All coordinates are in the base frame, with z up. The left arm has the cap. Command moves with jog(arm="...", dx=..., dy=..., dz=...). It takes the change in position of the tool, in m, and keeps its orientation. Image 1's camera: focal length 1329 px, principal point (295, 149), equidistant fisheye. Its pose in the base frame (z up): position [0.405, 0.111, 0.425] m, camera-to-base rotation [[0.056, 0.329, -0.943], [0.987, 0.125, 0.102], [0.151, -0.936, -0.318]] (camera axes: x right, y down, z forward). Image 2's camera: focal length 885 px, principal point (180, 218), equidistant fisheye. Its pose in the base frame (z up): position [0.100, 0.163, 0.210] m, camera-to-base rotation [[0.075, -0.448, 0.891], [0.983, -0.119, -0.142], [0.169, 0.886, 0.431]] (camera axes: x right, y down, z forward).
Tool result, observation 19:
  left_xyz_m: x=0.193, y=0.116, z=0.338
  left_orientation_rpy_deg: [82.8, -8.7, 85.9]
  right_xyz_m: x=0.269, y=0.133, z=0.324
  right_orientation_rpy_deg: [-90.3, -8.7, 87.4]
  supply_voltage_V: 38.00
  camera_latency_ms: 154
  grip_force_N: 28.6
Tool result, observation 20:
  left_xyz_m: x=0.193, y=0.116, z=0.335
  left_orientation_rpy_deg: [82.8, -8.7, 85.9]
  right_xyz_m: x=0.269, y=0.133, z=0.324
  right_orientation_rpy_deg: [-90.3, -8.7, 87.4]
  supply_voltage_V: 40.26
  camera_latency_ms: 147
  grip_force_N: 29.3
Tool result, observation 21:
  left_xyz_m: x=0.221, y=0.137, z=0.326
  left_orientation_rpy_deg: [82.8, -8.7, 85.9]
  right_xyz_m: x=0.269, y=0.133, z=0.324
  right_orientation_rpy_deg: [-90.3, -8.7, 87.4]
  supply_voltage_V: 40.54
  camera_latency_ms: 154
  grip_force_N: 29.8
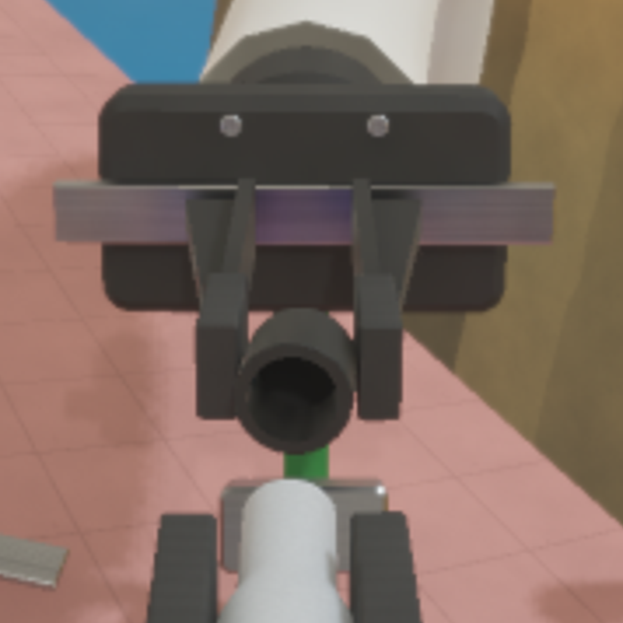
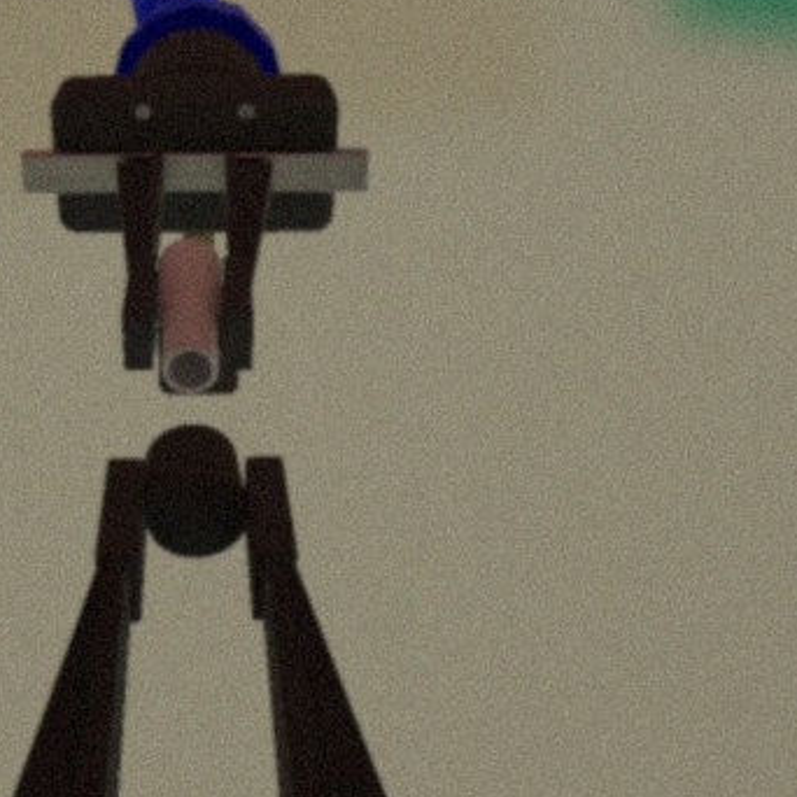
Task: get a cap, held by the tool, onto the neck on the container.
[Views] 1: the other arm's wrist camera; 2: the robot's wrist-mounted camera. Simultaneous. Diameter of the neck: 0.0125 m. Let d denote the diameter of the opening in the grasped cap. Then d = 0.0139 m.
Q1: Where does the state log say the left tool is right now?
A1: x=0.221, y=0.137, z=0.326
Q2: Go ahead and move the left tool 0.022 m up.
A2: jog(arm="left", dx=0.000, dy=0.000, dz=0.022)
